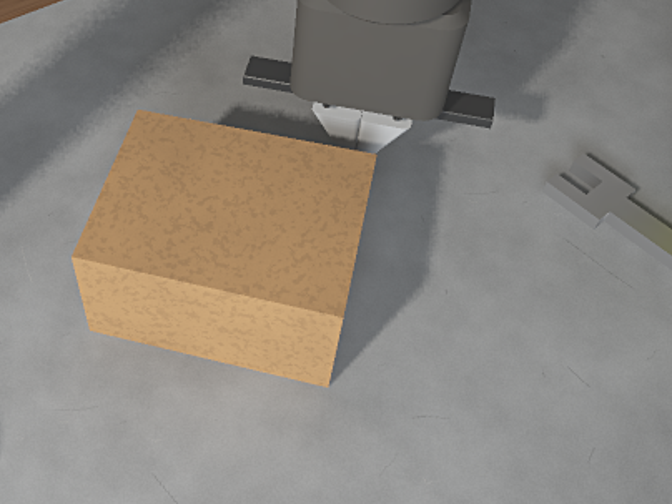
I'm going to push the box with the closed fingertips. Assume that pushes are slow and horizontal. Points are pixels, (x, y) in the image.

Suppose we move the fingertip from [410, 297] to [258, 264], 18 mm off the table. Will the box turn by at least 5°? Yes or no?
No

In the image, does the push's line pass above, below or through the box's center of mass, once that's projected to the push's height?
Through it

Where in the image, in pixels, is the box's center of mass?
[230, 244]

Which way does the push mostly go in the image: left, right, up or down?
left
